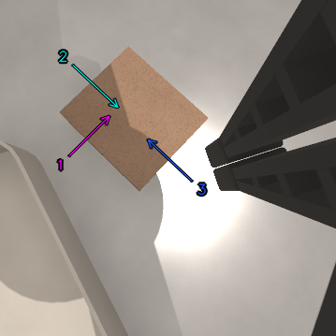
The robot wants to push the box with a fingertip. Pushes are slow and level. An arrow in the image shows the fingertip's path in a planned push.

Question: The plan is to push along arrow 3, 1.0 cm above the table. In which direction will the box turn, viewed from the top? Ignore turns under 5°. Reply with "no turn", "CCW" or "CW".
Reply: no turn
